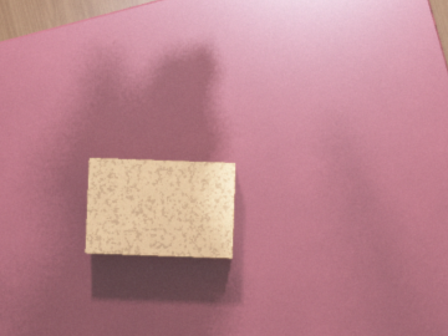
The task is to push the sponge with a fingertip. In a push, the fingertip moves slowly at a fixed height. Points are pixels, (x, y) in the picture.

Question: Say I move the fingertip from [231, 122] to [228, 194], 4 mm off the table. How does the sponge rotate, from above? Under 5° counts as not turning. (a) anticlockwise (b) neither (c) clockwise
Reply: c
